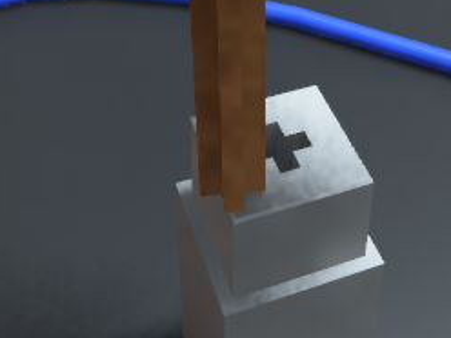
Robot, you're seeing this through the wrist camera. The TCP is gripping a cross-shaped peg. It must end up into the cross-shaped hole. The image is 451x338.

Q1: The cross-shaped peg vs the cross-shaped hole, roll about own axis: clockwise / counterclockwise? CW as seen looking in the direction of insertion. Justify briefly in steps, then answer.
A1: Across its tip, its midline runs from [203, 191] to [260, 186]
Matched to the cross-shaped hole, that would run from [205, 196] to [259, 181]
So it's rolled about 15° clockwise
=> Clockwise
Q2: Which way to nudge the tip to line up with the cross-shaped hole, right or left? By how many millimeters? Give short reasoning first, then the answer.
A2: Tip at [232, 188], cross-shaped hole at [278, 146]
Gap along the axis ≈ 0.3 mm
Pushed straight in, it lands at [232, 190]
Its miss has a component of 45.4 px left
Scale that way ≈ 7.58 px/mm
Offset = 45.4 / 7.58 = 6.0 mm
=> Right, 6.0 mm
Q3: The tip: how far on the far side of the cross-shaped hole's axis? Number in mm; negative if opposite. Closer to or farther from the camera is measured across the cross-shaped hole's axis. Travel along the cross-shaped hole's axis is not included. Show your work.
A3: Tip at [232, 188], cross-shaped hole at [278, 146]
Gap along the axis ≈ 0.3 mm
Pushed straight in, it lands at [232, 190]
Its miss has a component of 44.3 px to the near side
Scale that way ≈ 5.88 px/mm
Offset = 44.3 / 5.88 = 7.5 mm
=> -7.5
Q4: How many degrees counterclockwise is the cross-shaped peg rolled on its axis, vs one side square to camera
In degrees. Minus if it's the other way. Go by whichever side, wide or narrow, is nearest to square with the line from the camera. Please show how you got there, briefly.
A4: Across its tip, its midline runs from [203, 191] to [260, 186]
Square to the camera, that would run from [203, 190] to [260, 187]
So it's rolled about 2° counterclockwise
=> 2
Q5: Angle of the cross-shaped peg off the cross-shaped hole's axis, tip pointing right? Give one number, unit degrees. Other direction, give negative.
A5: 1
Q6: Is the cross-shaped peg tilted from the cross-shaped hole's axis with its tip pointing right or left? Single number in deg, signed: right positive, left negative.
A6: 1
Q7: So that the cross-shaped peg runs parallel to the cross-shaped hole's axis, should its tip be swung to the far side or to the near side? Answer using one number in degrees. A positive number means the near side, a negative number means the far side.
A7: -1
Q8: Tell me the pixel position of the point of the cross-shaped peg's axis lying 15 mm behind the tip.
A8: [229, 101]
